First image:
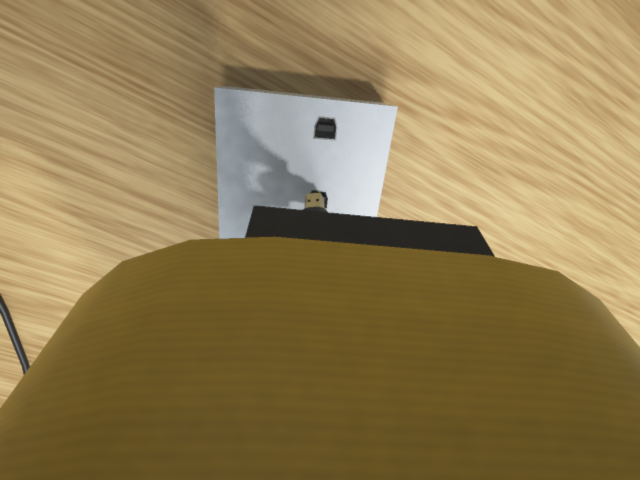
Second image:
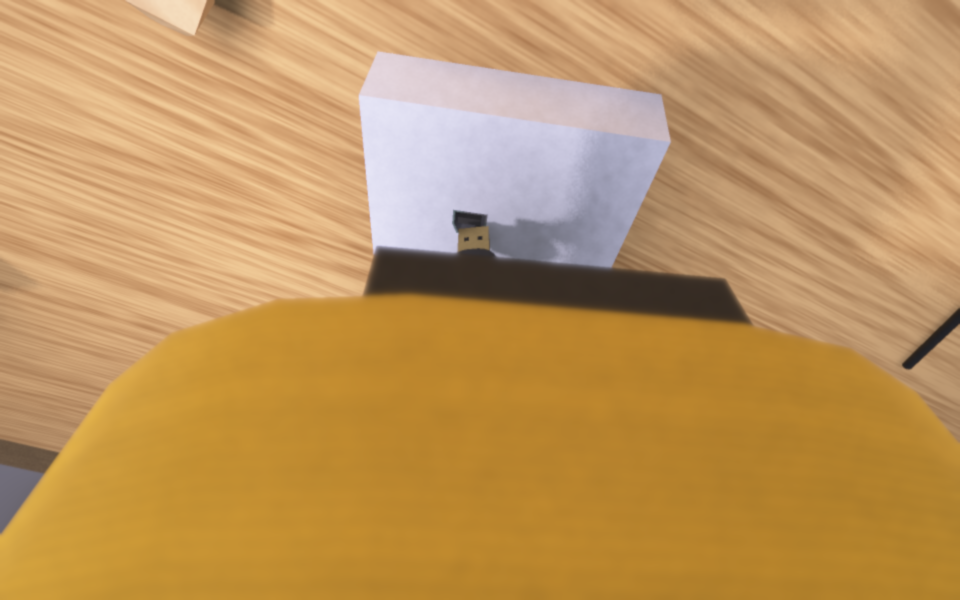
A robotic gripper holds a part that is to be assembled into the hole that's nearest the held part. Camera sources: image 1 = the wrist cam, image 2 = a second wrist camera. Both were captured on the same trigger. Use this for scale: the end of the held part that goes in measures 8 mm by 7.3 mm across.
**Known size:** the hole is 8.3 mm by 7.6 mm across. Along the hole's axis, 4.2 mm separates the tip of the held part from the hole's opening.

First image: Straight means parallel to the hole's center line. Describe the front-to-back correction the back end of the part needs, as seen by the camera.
Leaning toward the camera
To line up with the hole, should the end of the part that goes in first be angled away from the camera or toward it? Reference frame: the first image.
away
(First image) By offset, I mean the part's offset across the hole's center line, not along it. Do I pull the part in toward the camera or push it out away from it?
Push it out away from the camera, 1.8 mm.
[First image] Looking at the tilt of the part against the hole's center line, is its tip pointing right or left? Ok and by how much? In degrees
right, 8.5°
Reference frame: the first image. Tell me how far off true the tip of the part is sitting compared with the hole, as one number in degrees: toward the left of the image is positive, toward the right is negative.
-8.5°
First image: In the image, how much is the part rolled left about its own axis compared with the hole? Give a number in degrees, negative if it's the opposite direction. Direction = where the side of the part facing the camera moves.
12.5
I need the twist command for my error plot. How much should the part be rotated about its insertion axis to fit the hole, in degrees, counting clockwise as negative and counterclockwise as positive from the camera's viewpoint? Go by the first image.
-12.5°
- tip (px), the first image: [314, 200]
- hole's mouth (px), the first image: [318, 199]
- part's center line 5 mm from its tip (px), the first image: [314, 206]
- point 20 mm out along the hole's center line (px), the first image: [323, 217]
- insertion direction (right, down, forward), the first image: [-0.10, -0.45, 0.89]
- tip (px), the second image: [474, 238]
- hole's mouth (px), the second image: [469, 223]
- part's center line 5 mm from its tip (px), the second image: [474, 248]
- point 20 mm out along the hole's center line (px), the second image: [460, 279]
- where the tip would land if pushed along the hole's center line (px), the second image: [476, 227]
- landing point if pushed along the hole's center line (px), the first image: [313, 197]
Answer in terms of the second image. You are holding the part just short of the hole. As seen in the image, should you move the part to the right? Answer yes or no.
No
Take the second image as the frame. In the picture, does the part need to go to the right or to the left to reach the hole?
It needs to go to the left.
